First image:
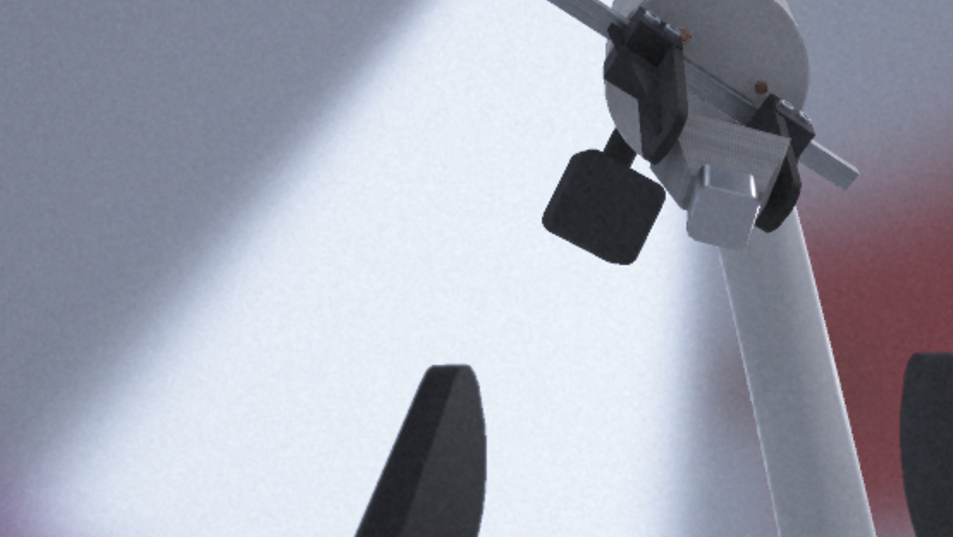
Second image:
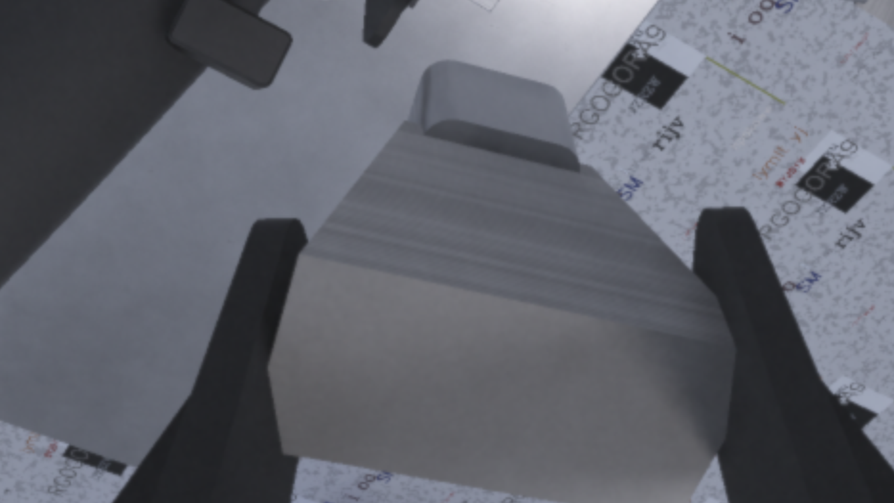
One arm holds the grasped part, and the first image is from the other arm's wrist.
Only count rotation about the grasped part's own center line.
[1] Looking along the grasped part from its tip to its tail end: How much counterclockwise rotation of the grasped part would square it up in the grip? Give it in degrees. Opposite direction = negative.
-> -19

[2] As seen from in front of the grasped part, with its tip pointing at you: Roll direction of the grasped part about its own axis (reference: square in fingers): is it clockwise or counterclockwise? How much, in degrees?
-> 19° counterclockwise

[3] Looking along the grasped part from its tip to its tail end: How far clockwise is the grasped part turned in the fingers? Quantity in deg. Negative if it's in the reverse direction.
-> -19

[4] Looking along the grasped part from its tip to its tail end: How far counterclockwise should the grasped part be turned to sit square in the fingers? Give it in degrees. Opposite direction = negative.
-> -19
